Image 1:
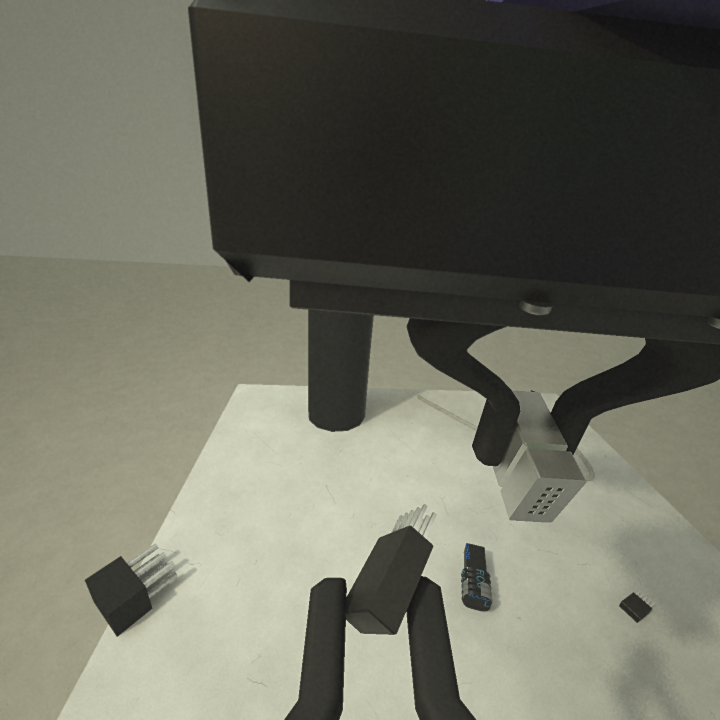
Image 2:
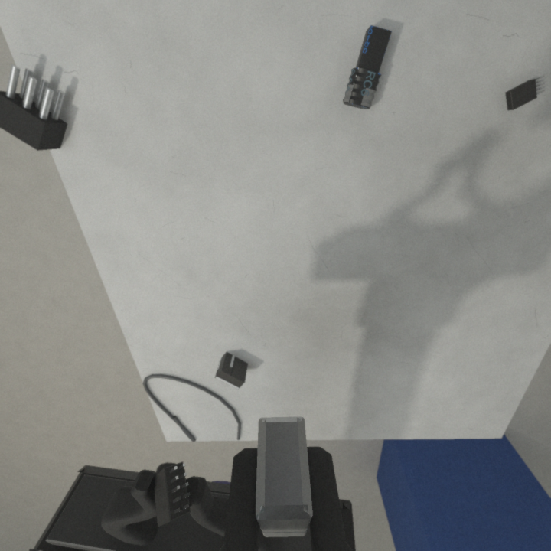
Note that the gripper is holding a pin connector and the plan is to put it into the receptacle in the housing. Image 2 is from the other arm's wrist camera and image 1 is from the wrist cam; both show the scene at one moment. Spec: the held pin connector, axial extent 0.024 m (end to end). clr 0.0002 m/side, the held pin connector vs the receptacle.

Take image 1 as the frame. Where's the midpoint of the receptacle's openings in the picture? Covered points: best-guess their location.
[545, 501]
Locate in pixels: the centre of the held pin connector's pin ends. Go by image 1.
[417, 514]
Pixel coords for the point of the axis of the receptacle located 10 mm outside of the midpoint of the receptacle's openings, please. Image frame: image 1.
[563, 546]
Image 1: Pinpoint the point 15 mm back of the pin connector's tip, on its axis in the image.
[386, 578]
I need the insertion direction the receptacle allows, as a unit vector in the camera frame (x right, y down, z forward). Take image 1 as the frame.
[0.02, -0.63, 0.77]
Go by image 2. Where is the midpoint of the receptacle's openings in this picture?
[283, 491]
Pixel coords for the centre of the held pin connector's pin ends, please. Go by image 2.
[182, 485]
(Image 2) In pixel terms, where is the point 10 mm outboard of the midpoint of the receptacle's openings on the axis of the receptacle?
[283, 498]
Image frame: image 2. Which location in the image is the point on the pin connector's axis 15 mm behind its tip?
[170, 494]
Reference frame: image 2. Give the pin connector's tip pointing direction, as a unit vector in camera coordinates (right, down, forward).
[0.47, -0.64, -0.61]
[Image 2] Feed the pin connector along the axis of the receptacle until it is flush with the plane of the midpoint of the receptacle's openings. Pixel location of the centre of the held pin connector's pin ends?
[179, 482]
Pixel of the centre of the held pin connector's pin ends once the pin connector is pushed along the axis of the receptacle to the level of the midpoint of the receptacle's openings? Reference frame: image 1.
[415, 499]
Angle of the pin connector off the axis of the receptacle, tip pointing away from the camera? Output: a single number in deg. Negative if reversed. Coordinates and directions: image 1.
11.2
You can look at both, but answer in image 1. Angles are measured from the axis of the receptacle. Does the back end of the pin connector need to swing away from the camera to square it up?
Yes
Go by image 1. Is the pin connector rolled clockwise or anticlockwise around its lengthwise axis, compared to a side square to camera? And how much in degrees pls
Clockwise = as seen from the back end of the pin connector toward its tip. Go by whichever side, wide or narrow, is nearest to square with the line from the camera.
20.7° clockwise
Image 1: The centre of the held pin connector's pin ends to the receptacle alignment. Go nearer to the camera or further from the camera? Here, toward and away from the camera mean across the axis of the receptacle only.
further
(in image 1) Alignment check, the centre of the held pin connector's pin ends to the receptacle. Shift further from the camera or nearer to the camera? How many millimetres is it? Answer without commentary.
10.0 mm further
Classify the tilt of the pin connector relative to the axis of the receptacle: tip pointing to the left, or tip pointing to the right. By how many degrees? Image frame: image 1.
27.6° right
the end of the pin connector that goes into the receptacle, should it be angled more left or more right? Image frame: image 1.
left
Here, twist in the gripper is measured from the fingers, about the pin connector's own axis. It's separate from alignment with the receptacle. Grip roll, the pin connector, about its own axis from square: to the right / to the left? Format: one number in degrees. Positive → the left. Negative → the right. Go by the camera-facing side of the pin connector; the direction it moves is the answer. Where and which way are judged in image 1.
-30.8
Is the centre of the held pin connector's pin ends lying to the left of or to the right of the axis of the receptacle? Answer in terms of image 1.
left
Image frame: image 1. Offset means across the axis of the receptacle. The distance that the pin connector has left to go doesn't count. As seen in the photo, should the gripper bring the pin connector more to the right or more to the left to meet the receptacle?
It should bring it more to the right.
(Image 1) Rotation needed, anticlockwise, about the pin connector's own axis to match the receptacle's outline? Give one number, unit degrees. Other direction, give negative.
22.9
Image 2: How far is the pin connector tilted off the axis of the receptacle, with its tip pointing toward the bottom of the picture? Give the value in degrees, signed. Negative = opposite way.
1.5
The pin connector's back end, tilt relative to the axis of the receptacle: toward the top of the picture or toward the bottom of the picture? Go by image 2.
up
